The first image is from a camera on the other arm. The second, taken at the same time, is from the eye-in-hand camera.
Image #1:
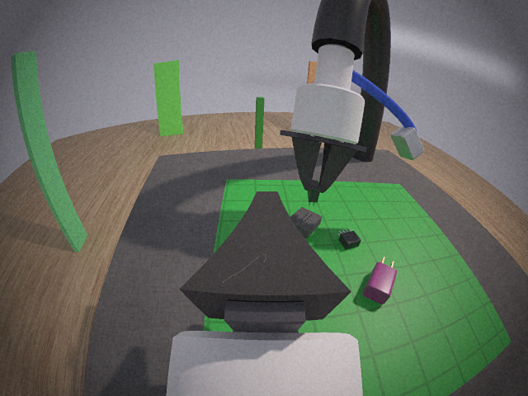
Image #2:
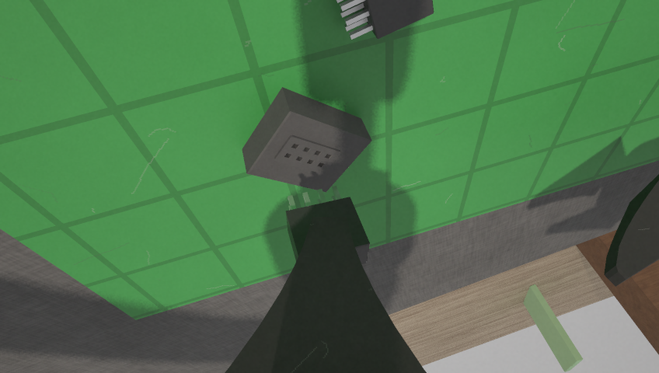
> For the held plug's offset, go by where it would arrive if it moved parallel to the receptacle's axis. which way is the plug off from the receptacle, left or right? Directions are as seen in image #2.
left
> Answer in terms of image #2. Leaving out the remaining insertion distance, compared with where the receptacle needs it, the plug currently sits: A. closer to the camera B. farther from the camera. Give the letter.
A
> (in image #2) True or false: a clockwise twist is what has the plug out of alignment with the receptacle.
False
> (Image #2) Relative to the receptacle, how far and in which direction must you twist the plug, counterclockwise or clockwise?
Twist it 34° clockwise.
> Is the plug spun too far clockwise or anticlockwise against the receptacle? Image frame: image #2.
anticlockwise
